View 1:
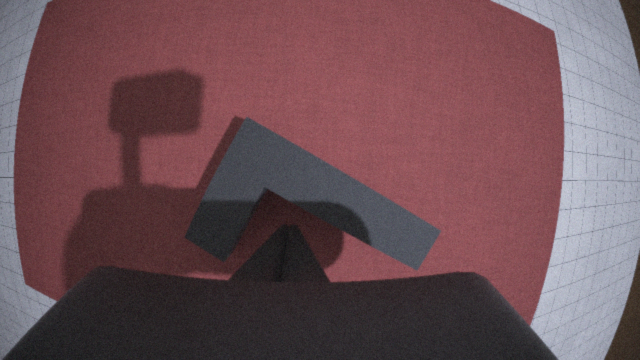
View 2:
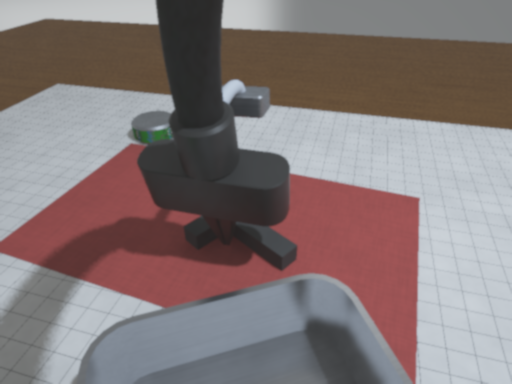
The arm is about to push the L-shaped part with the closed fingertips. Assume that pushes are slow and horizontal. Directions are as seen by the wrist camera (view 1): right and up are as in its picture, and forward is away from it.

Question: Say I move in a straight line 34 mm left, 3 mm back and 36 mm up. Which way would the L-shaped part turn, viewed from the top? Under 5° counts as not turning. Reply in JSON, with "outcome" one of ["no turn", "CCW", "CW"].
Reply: {"outcome": "CW"}

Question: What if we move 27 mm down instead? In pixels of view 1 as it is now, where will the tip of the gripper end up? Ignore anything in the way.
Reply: (290, 281)

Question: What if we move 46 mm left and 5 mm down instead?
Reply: (213, 243)

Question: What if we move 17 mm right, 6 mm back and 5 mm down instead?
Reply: (319, 249)
